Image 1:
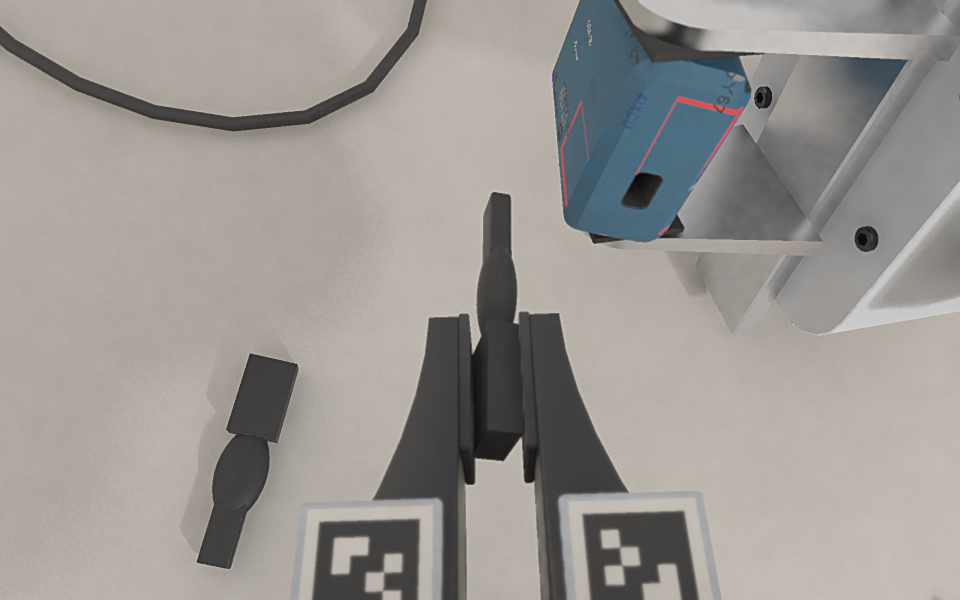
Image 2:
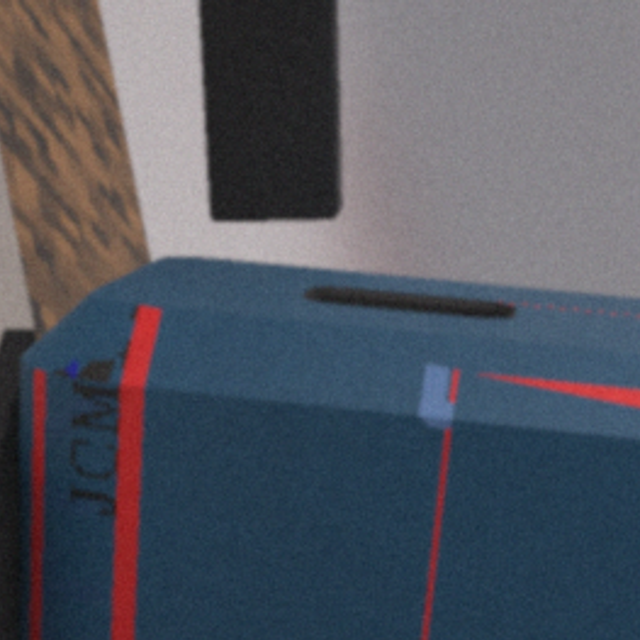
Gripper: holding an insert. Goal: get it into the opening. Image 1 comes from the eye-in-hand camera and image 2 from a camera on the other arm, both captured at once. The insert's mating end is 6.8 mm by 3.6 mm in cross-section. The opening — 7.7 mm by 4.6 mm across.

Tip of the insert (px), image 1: (497, 204)
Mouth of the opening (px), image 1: (641, 191)
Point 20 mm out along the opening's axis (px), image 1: (657, 278)
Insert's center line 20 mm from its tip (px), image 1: (496, 300)
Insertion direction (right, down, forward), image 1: [0.01, -0.77, 0.64]
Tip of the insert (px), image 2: (276, 217)
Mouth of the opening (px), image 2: (410, 302)
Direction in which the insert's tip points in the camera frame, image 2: [0.04, 0.92, 0.39]
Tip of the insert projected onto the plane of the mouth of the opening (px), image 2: (276, 227)
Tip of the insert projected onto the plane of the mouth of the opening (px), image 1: (497, 203)
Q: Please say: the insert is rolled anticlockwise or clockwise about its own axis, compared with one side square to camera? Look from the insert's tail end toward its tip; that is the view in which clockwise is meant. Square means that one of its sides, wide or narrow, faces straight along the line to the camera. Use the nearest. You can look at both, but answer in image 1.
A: Clockwise
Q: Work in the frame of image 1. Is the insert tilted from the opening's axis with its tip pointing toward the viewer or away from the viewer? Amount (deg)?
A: 6° toward
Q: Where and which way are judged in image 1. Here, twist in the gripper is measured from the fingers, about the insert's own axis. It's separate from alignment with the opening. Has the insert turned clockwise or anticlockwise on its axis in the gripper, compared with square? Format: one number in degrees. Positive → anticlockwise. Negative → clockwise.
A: -15
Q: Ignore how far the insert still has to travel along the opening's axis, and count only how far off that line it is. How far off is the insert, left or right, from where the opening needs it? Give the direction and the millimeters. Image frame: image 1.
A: 25.0 mm left
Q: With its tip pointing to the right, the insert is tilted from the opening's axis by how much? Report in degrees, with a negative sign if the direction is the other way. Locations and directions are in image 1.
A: 1
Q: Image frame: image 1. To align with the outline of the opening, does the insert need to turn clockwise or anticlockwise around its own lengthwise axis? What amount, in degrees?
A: 1° clockwise
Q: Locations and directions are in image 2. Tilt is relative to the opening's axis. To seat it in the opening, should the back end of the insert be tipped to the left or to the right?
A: right
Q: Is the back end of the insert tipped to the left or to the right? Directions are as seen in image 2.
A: left
